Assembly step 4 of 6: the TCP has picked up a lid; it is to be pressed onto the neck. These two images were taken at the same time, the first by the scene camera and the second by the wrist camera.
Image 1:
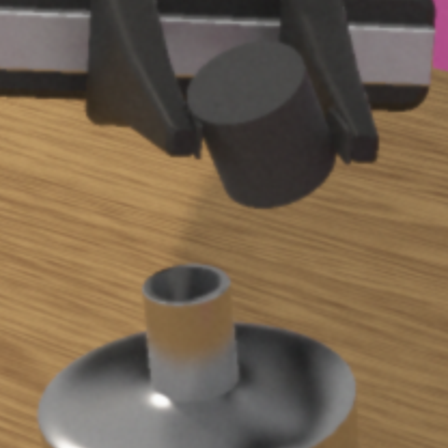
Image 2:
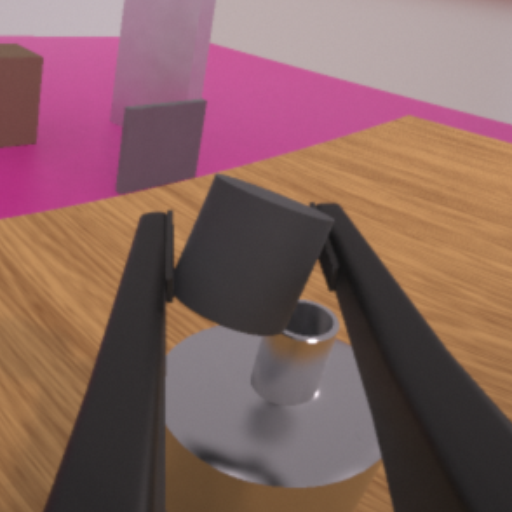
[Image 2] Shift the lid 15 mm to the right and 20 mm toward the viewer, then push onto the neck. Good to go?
No. That move goes the wrong way. Tilt the lid's rear end 10° to the left and 19° toward the viewer, pivoting on its leading end. Shift the lid 15 mm to the right and 20 mm away from the viewer. Then push it straight on.
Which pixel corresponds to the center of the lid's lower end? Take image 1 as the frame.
(279, 167)
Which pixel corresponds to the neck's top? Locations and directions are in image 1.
(185, 283)
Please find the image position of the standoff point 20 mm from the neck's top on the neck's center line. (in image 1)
(175, 179)
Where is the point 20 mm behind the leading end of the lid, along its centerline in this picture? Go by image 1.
(246, 85)
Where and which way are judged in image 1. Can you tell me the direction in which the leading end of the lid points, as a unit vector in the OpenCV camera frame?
[0.27, 0.70, 0.66]
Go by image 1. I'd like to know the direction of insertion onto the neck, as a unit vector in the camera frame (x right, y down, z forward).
[0.06, 0.90, 0.43]
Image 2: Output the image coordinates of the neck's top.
(304, 318)
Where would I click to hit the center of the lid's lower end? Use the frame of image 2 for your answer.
(226, 306)
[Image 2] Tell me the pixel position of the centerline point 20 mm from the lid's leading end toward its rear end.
(272, 202)
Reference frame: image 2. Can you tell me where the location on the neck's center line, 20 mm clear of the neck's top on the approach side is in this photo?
(326, 238)
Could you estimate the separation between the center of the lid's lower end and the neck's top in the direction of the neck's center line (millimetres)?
13 mm
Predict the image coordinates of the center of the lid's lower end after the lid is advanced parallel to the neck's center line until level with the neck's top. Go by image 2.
(214, 361)
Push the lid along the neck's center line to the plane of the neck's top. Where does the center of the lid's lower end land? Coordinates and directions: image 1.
(284, 232)
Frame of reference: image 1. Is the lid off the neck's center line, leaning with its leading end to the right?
yes
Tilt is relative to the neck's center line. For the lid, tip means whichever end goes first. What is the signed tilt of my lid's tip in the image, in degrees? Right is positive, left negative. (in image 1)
14°
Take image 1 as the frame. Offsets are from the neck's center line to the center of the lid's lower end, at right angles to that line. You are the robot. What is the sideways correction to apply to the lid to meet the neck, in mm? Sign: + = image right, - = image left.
-18 mm
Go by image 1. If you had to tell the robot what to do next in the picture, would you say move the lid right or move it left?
I'd say move it left.
